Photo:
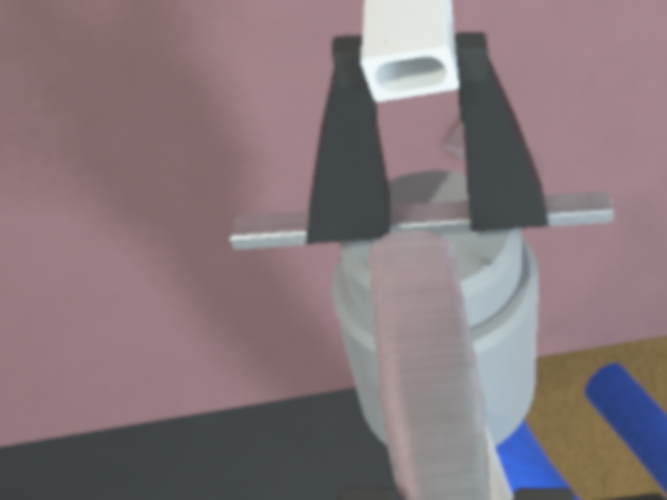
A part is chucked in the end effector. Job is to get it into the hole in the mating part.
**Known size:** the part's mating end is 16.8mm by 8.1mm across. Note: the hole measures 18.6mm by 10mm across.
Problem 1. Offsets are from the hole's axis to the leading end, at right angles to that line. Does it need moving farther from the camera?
Yes.

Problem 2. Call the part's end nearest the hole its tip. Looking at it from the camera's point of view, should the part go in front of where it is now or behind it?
behind

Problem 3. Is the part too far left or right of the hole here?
left

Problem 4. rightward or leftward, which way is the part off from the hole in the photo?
leftward

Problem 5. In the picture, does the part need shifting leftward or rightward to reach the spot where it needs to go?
It needs shifting rightward.

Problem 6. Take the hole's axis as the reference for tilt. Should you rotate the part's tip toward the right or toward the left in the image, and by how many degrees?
Toward the right, 4°

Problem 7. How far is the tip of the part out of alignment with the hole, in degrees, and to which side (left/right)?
4 degrees, left

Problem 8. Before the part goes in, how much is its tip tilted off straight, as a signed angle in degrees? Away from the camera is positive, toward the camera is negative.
+9°

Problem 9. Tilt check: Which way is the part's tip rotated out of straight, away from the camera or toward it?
The tip is rotated 9° away from the camera.

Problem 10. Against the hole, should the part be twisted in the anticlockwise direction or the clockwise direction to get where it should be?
anticlockwise

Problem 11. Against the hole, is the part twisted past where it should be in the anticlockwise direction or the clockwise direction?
clockwise

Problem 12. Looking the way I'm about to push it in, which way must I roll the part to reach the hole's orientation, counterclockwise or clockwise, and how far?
Counterclockwise, 14°.
